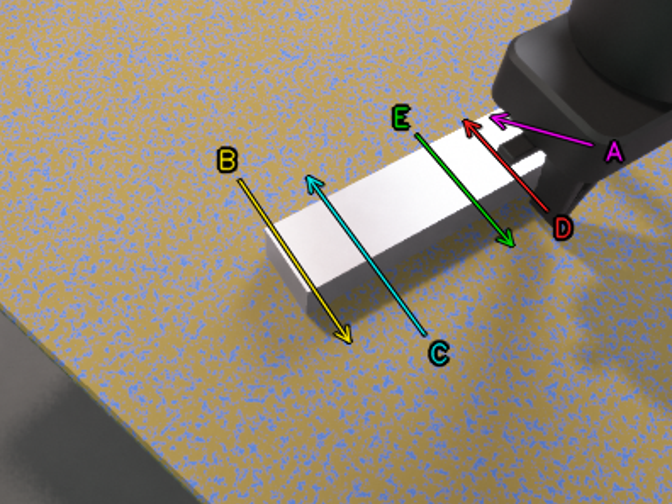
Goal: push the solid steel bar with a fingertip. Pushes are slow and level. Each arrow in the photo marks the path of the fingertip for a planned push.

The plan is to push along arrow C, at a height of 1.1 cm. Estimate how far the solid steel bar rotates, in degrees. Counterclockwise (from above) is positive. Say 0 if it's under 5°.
-41

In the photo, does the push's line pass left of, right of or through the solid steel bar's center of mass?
Left of it

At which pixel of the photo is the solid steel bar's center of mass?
(425, 198)

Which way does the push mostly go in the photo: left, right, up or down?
up

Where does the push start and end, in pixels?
From (424, 334) to (308, 177)
